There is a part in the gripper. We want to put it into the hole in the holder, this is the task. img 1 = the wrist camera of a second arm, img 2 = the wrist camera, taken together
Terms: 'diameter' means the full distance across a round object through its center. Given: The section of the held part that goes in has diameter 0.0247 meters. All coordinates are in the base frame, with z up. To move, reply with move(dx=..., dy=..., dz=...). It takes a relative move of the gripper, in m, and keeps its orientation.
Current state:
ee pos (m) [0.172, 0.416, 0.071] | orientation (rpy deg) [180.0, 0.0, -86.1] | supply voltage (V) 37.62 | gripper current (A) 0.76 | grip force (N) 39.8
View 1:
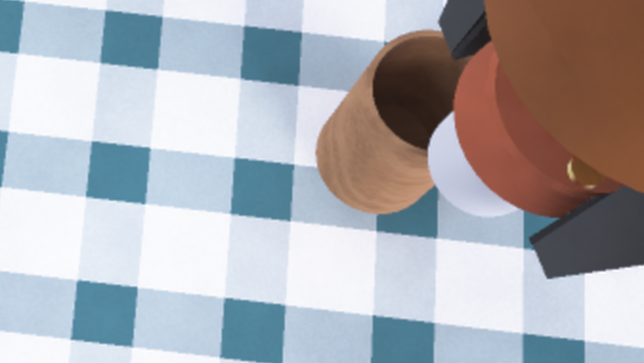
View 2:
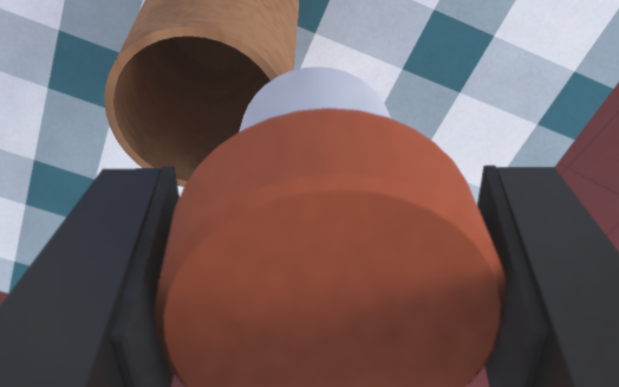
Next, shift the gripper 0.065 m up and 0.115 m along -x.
move(dx=-0.115, dy=0.000, dz=0.065)
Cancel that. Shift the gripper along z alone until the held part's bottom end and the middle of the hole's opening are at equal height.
move(dx=0.000, dy=0.000, dz=-0.007)
